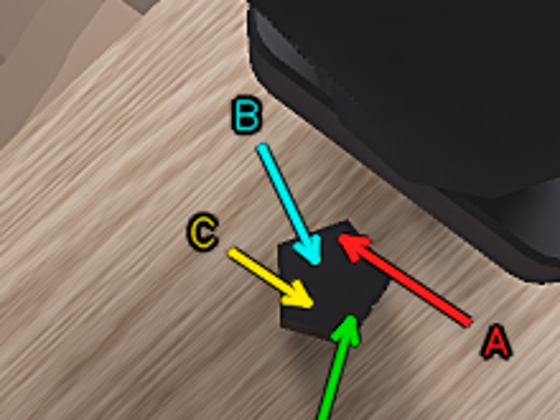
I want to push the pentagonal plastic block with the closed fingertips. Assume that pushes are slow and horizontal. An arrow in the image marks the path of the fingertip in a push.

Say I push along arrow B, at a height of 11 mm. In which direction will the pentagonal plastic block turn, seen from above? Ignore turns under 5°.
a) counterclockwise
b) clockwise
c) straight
c
